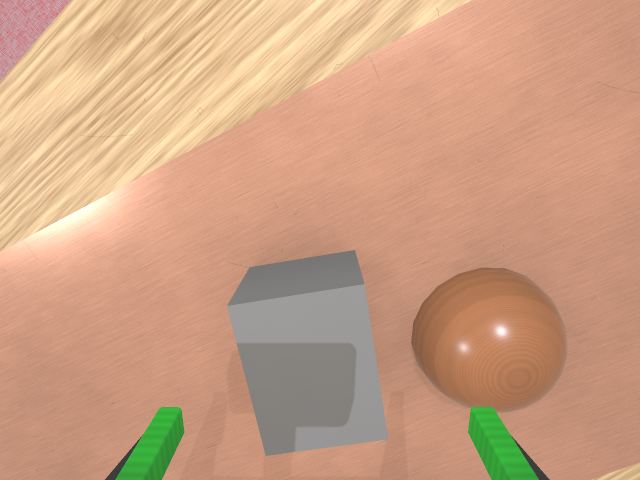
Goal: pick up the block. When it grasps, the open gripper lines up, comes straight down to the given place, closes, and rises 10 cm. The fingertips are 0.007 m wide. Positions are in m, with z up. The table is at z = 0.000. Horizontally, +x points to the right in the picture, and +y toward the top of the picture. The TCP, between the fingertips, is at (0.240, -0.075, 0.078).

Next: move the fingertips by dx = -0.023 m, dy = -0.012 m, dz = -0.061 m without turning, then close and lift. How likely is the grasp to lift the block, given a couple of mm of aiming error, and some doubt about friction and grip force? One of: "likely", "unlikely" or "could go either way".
unlikely

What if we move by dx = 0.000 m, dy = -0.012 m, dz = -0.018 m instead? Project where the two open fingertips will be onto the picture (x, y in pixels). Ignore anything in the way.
(205, 411) and (445, 411)

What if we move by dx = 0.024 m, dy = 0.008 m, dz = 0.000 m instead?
(264, 396) and (556, 396)

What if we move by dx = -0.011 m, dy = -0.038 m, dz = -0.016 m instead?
(178, 476) and (409, 477)

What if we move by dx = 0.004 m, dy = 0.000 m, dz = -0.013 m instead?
(211, 390) and (466, 390)

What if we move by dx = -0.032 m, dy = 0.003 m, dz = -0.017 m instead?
(105, 375) and (353, 374)

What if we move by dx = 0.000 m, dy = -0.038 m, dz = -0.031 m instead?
(221, 442) and (429, 442)

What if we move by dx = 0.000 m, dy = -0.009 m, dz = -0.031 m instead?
(215, 379) and (435, 379)
